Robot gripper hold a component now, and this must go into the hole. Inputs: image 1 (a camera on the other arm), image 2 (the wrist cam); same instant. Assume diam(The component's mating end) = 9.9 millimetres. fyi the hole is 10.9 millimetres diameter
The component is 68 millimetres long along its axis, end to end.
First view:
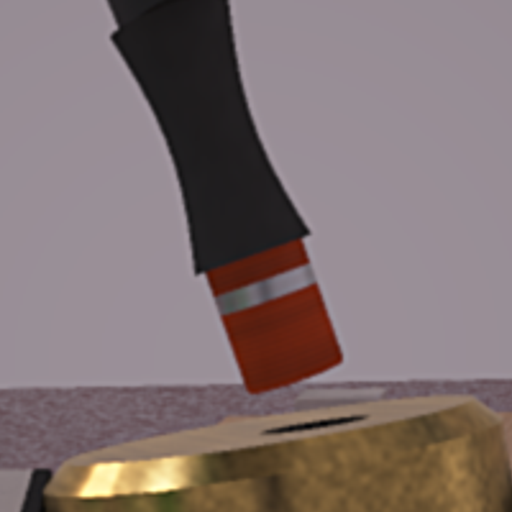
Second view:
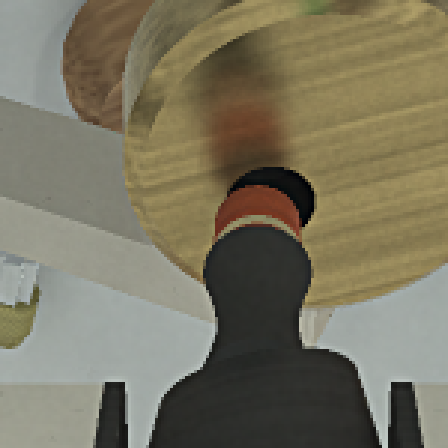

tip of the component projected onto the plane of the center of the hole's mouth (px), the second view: (254, 197)
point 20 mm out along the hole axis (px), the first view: (282, 222)
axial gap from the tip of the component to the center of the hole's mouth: 4.9 mm
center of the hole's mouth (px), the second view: (270, 204)
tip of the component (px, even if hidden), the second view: (257, 222)
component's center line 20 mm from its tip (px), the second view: (257, 307)
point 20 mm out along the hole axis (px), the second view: (283, 312)
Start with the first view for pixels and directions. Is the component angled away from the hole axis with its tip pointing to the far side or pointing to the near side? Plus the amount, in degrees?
far side, 4 deg
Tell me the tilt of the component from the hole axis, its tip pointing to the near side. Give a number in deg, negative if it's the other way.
-4
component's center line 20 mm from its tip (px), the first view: (226, 180)
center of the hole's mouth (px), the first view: (314, 425)
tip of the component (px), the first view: (296, 377)
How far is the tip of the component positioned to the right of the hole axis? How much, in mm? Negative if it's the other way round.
-1.0
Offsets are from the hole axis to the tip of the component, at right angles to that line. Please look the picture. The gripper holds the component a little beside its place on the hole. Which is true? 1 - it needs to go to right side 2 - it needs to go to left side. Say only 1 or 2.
1
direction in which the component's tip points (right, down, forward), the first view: [0.33, 0.94, 0.07]
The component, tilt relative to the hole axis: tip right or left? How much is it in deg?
right, 10 deg
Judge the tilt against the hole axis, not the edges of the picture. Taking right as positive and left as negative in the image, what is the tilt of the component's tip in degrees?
10°
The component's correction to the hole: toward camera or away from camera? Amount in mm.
Away from camera, 1.9 mm.
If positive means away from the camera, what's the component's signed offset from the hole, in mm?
-1.9 mm
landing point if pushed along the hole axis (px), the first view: (304, 427)
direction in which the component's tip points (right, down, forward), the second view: [0.03, -0.46, 0.89]
